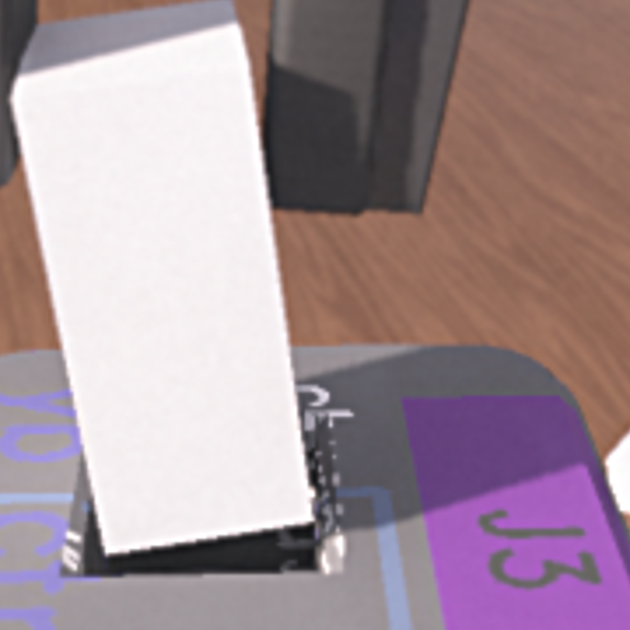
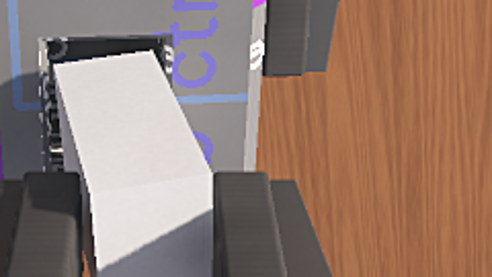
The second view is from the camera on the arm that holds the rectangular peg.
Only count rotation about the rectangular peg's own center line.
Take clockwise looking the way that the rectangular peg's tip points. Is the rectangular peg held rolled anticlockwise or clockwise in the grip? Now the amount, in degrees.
3.3 degrees anticlockwise
